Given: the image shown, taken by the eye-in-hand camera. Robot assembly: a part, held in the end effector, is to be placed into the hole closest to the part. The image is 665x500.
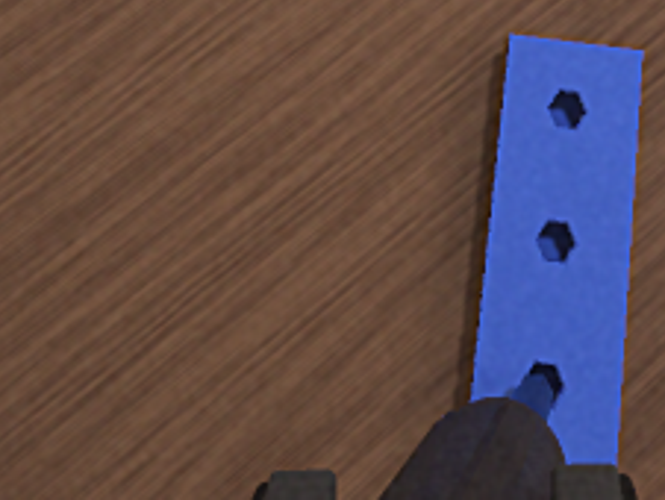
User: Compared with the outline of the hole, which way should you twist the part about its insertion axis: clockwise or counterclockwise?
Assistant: Twist it clockwise.

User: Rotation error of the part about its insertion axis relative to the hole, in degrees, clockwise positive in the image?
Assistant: -7.5

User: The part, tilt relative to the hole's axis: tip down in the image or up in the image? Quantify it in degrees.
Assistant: Down, 5.7°

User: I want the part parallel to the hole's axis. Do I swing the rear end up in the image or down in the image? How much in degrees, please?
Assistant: Down, 5.7°

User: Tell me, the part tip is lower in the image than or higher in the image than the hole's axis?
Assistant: Higher

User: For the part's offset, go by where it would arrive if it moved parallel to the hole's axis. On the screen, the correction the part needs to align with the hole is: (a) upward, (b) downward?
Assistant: (b) downward

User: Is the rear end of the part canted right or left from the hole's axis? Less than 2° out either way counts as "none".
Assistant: Left

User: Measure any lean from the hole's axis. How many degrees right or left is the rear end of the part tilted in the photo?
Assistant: 6.8° left.
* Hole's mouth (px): [543, 386]
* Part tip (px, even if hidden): [534, 394]
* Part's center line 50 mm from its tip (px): [507, 460]
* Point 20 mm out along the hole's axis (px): [548, 421]
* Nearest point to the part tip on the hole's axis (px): [545, 400]
